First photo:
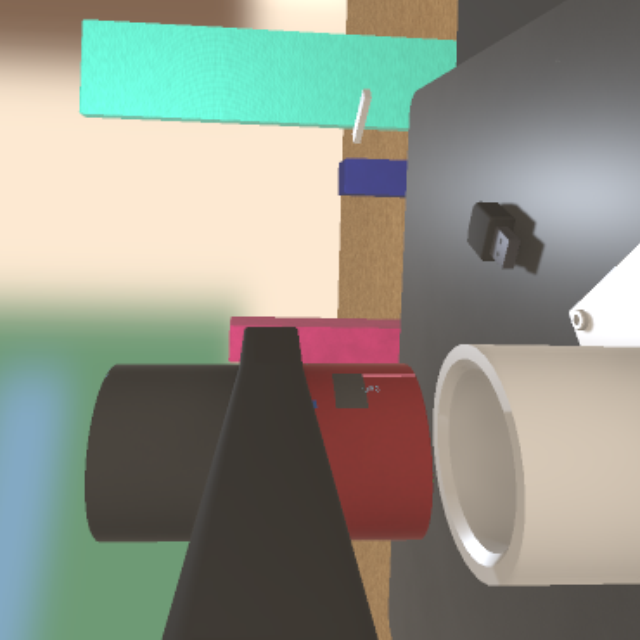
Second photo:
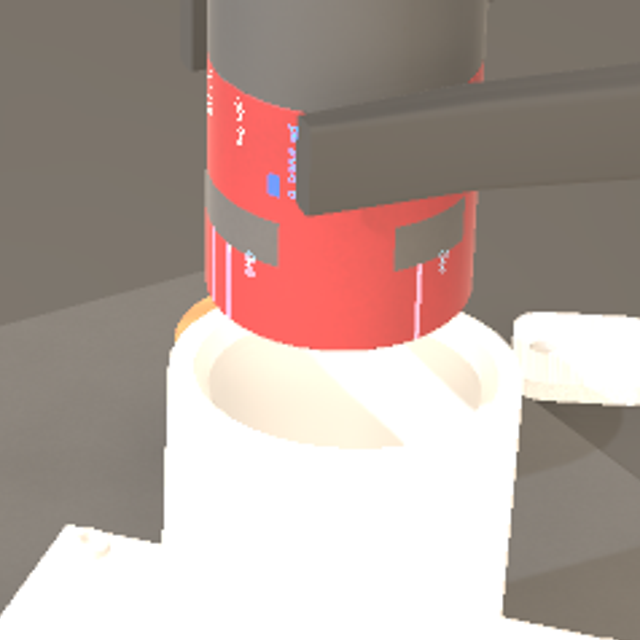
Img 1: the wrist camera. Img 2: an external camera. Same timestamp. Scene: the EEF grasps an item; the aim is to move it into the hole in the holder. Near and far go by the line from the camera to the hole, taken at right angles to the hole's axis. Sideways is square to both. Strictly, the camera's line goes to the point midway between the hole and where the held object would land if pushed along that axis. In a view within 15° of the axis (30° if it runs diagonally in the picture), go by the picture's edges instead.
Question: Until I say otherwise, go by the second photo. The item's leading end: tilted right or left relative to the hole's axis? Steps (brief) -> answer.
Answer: Leading end at [339, 281]
30 mm back along its center line: [345, 62]
If it were straight, that would be at [352, 56]
The difference has a component of 6.7 px left
At about 8.4 px/mm, that's 6.7 / 8.4 = 0.8 mm
Its back end leans asin(0.8 / 30) = 2° that way, so its leading end points right
Answer: right
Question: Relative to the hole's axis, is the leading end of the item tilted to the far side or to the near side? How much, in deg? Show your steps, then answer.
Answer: Leading end at [339, 281]
30 mm back along its center line: [345, 62]
If it were straight, that would be at [352, 56]
The difference has a component of 6.2 px to the near side
At about 3.65 px/mm, that's 6.2 / 3.65 = 1.7 mm
Its back end leans asin(1.7 / 30) = 3° that way, so its leading end points to the far side
Answer: far side, 3°
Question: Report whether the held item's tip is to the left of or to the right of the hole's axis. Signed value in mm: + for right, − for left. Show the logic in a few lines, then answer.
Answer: Leading end at [339, 281], hole at [346, 370]
Gap along the axis ≈ 12.1 mm
Pushed straight in, it lands at [333, 367]
Its miss has a component of 12.5 px left
Scale that way ≈ 7.97 px/mm
Offset = 12.5 / 7.97 = 1.6 mm
Answer: -1.6
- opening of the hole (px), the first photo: [470, 455]
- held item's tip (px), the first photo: [411, 447]
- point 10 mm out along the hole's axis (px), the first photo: [422, 455]
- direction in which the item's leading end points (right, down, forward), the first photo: [1.00, 0.00, 0.02]
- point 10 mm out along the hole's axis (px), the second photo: [350, 299]
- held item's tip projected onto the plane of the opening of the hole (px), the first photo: [468, 447]
